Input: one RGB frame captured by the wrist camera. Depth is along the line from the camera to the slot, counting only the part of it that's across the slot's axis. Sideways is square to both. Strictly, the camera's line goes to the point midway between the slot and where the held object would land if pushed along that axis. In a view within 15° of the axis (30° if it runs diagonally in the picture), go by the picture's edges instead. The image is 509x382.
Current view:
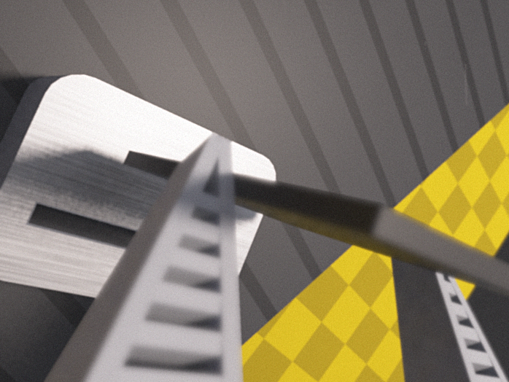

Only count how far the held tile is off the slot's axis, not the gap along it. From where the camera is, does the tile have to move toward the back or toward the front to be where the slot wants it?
front
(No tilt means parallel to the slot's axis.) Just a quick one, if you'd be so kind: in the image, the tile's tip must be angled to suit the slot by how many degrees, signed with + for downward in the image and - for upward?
-2.7°
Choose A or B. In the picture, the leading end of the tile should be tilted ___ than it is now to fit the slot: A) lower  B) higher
B
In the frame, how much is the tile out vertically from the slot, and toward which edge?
19.7 mm, toward the top edge
